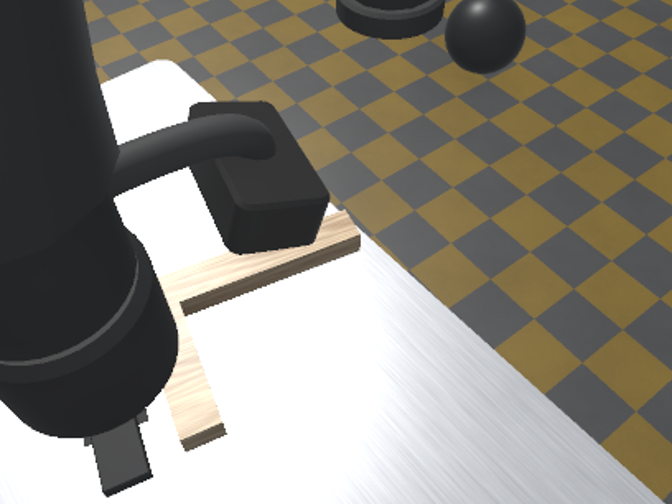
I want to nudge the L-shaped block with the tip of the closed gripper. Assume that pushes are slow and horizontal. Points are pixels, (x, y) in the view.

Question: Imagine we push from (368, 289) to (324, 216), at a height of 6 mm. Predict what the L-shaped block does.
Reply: It slides, and turns counterclockwise by about 20° (seen from above).
